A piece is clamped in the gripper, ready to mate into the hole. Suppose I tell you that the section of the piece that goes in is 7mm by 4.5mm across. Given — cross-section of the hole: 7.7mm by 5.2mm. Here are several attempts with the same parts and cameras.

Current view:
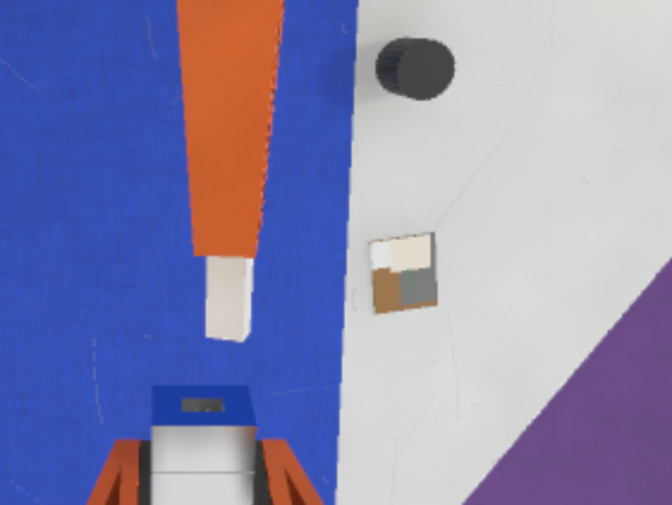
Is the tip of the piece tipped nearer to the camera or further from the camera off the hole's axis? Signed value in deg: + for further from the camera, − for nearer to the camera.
0

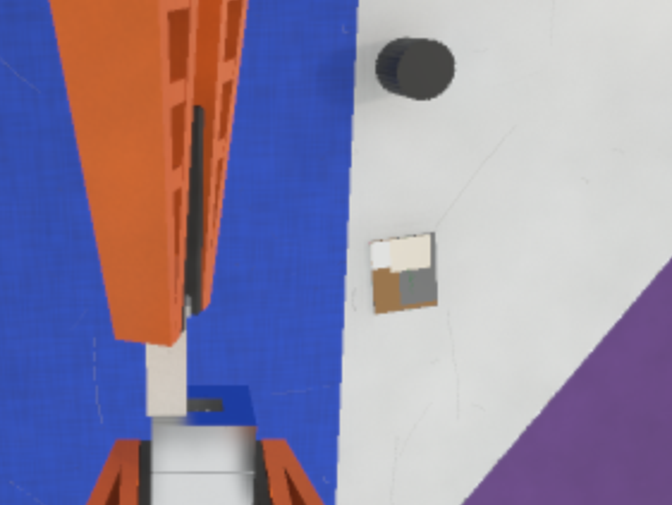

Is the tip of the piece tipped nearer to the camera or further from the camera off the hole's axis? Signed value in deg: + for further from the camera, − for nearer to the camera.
1

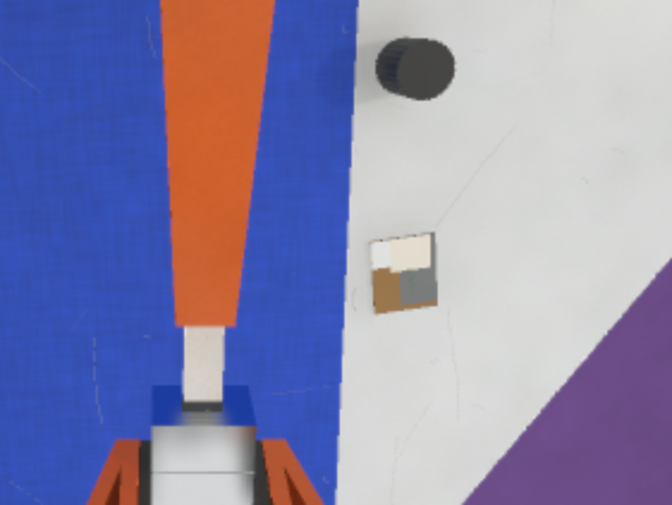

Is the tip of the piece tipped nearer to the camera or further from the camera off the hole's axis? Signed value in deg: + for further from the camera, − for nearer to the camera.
0

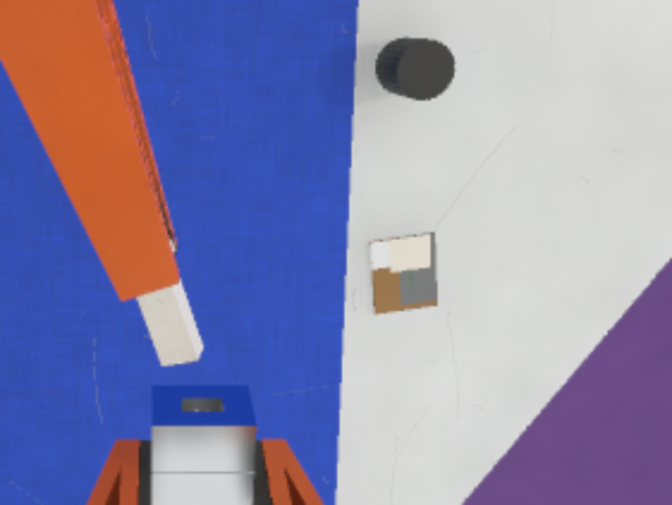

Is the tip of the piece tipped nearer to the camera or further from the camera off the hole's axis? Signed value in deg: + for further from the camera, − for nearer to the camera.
3

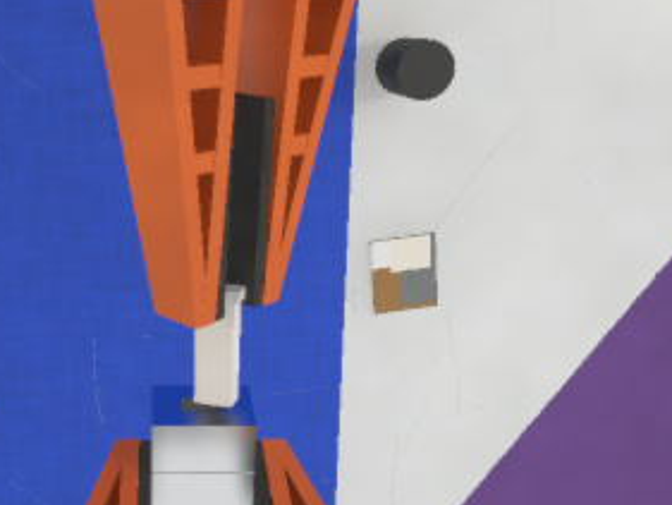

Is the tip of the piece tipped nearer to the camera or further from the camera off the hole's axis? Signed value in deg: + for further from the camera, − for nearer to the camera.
-6

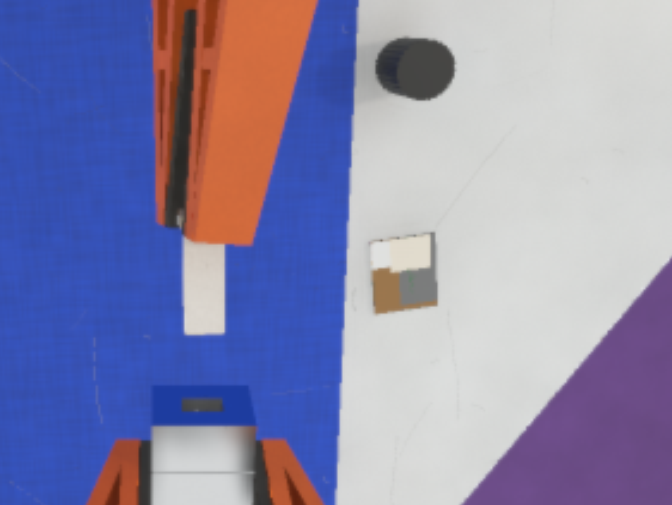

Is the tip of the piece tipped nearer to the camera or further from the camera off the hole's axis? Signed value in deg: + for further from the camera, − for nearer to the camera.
-1

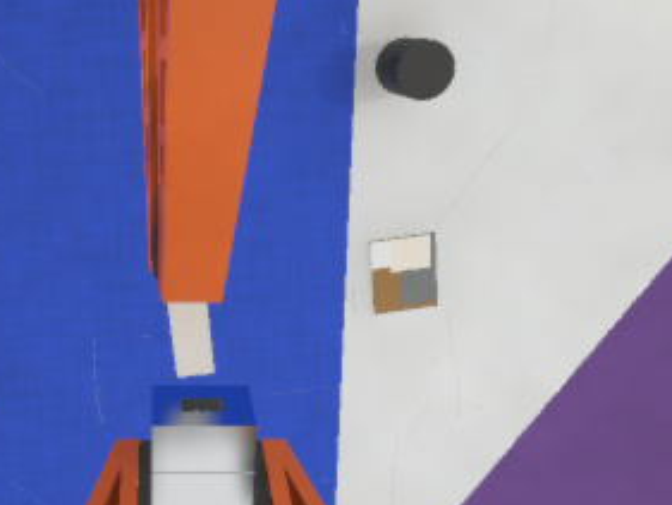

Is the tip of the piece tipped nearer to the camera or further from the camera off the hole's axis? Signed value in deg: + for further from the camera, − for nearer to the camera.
7

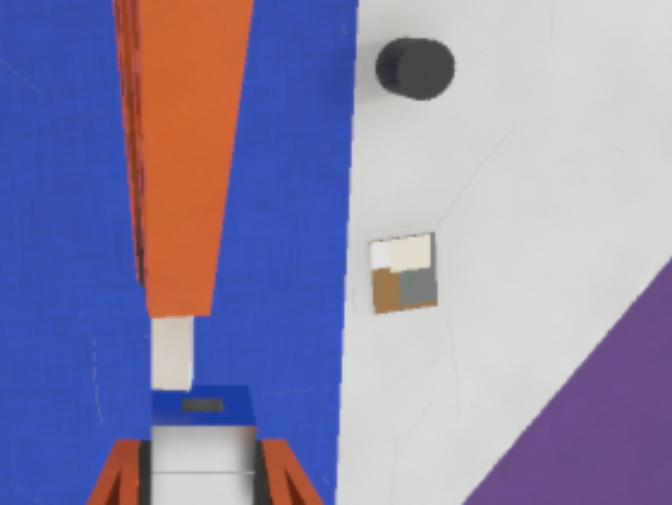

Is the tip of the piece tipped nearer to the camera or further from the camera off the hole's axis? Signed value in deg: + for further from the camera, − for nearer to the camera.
2
